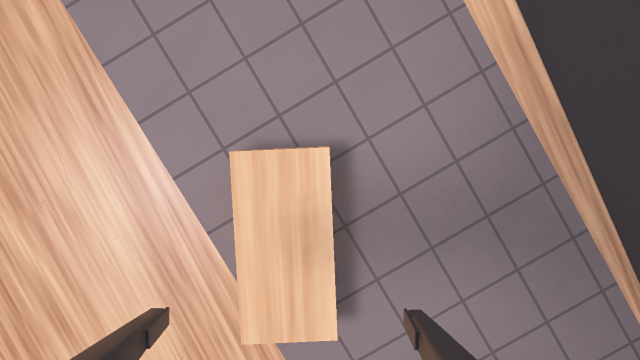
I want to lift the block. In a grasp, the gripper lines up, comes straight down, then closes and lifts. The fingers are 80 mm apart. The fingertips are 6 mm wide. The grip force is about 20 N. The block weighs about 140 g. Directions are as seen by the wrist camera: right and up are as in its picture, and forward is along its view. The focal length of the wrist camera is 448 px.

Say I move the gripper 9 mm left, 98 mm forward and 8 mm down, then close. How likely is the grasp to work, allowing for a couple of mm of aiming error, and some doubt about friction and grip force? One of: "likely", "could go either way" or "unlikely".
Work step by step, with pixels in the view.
Open fingertips: (211, 277) and (354, 278)
Their height above the table: 39 mm
Way in: clear.
Between the pads: nothing. They close 2 mm short of it.
Answer: unlikely
